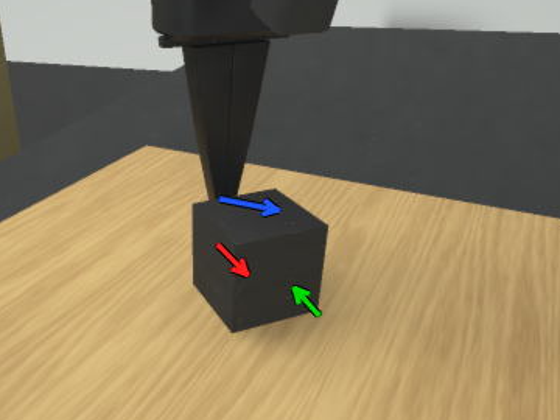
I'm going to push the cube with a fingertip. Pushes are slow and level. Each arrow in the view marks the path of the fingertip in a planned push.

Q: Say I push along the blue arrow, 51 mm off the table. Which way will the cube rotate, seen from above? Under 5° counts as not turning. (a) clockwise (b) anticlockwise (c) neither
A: a
